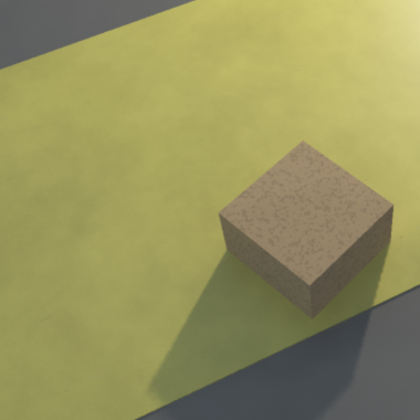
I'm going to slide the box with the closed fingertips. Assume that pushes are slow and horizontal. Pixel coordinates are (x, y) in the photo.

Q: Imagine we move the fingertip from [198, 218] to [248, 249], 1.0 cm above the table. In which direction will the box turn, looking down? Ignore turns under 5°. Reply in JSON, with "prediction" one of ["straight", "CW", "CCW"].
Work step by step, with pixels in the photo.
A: In the photo, it goes mostly right.
The center of mass is at [307, 227]. Projected to the push's height, it's at [308, 236].
The push's line passes below the center of mass.
Pushing right, below the center of mass, turns it counterclockwise.
Answer: {"prediction": "CCW"}
